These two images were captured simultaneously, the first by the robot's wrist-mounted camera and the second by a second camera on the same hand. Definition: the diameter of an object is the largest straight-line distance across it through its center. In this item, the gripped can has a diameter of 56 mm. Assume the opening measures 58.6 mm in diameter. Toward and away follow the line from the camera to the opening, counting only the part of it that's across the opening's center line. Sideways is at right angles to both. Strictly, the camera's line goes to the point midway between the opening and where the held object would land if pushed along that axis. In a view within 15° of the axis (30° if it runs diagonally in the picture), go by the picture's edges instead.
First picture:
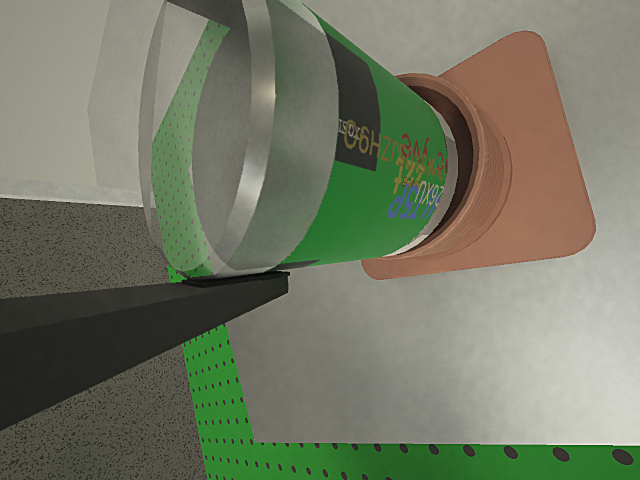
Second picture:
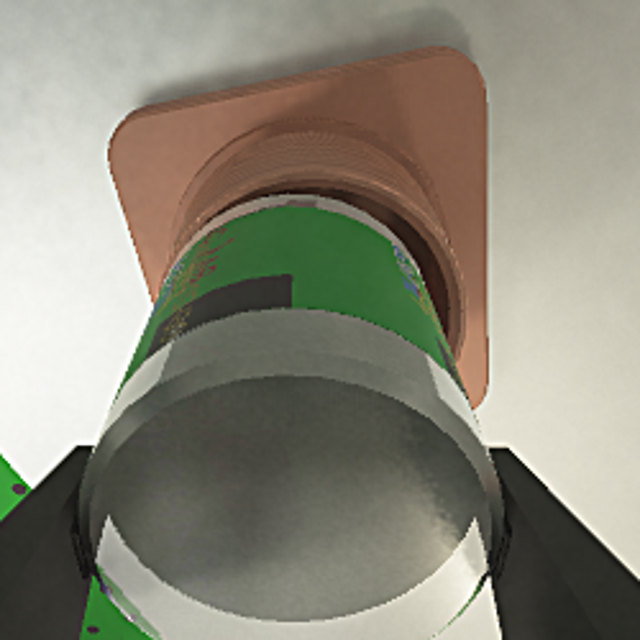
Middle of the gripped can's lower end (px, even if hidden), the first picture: x=378, y=179
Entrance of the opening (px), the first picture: x=382, y=170
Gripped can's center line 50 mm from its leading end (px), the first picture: x=262, y=151
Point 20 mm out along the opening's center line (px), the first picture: x=350, y=158
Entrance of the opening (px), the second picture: x=311, y=335
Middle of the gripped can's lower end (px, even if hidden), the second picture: x=294, y=332
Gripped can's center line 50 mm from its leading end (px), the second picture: x=291, y=470
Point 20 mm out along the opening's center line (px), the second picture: x=313, y=383
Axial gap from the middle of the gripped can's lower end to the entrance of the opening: 1.1 mm
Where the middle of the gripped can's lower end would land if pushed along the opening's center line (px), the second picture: x=294, y=330
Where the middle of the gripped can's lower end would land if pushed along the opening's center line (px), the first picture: x=380, y=180
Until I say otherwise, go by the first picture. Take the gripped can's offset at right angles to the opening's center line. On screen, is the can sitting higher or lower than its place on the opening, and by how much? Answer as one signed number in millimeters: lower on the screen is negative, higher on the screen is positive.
-3.8 mm
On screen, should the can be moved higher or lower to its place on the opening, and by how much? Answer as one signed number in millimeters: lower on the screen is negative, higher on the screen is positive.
+3.8 mm
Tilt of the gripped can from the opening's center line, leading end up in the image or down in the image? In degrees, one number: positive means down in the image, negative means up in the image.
-1
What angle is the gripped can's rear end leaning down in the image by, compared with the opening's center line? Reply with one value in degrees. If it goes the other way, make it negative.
1
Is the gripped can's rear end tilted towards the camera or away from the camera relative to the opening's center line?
Away
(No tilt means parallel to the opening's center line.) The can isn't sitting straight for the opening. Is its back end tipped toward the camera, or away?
Away
